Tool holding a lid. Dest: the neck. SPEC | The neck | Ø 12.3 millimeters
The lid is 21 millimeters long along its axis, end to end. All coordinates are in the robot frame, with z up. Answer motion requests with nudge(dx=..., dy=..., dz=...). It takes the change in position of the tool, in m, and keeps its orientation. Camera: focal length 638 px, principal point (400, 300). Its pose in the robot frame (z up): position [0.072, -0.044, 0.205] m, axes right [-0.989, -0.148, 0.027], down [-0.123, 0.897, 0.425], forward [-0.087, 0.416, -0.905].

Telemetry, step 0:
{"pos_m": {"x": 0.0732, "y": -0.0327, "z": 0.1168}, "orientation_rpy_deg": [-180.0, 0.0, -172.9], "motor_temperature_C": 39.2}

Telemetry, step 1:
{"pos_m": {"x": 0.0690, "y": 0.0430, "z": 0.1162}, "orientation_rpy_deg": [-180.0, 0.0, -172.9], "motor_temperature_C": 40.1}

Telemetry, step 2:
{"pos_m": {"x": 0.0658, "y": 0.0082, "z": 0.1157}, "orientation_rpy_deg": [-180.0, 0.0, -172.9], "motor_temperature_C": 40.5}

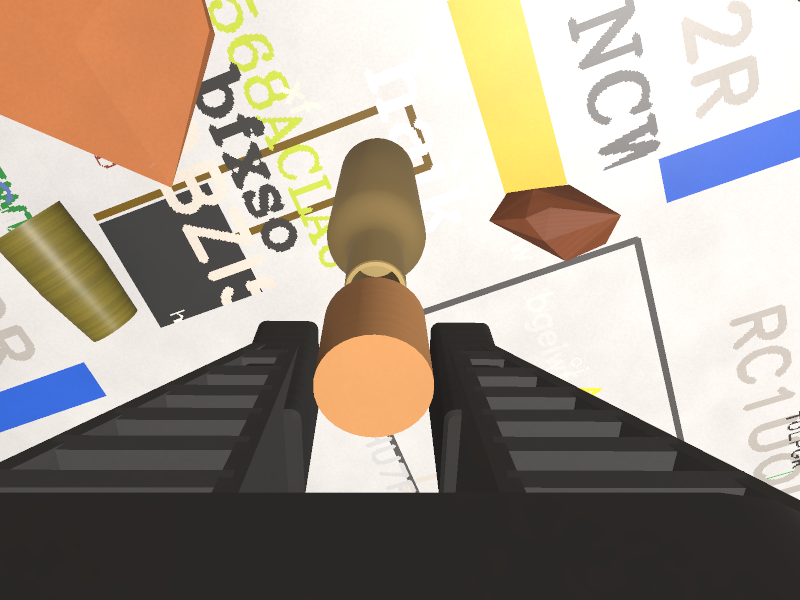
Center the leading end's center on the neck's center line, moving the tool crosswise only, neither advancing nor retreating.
nudge(dx=0.0000, dy=0.0000, dz=0.0000)
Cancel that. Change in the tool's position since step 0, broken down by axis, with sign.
{"x": -0.0074, "y": 0.0409, "z": -0.0011}
